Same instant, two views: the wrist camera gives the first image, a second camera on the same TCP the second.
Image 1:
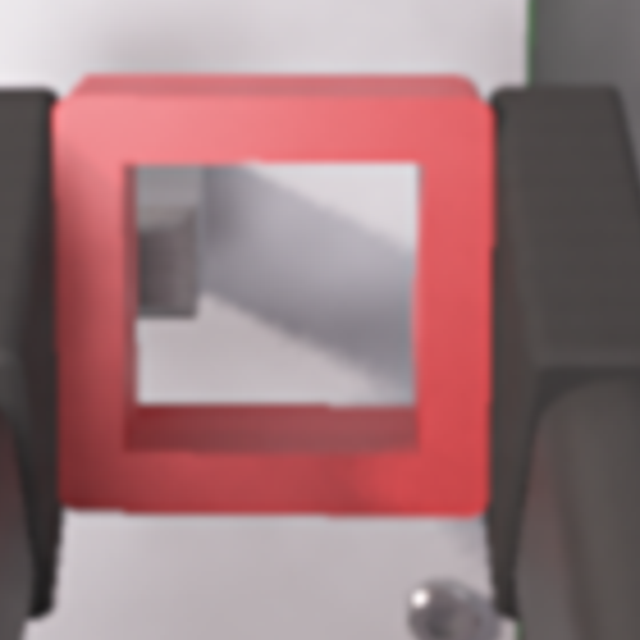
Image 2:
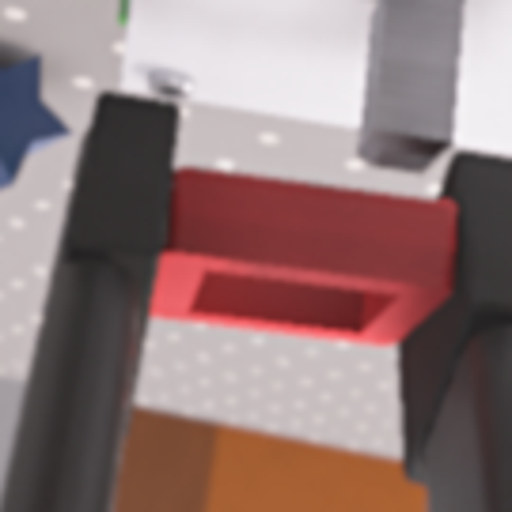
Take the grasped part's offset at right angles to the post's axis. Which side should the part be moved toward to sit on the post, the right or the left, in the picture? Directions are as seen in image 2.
right
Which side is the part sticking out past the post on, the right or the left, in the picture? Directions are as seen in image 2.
left
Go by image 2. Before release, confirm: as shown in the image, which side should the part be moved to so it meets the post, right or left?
Right
